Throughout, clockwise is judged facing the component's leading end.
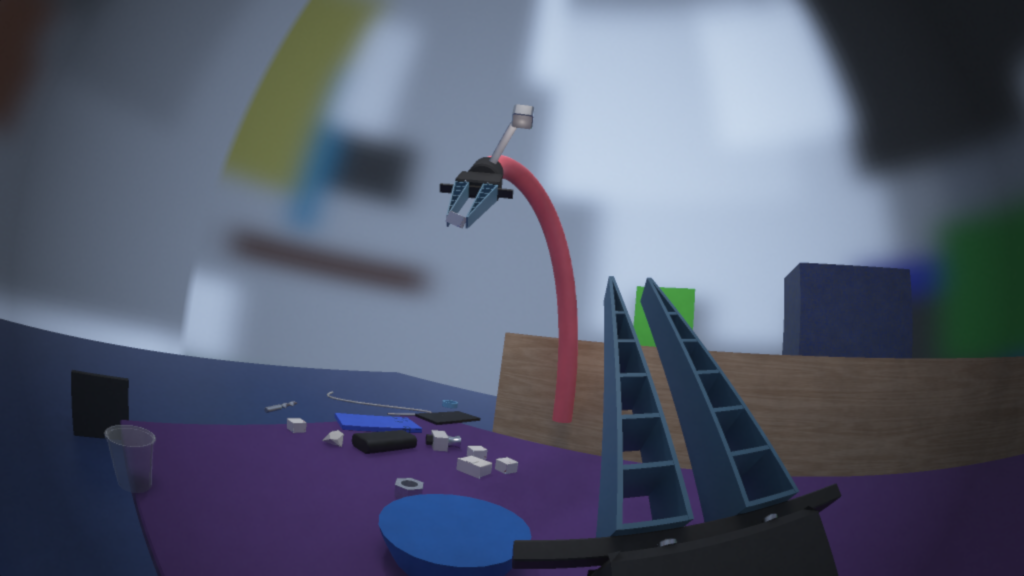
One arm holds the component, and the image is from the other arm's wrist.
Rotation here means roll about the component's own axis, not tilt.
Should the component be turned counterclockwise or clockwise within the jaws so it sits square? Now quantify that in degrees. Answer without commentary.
Counterclockwise, 18.1 deg
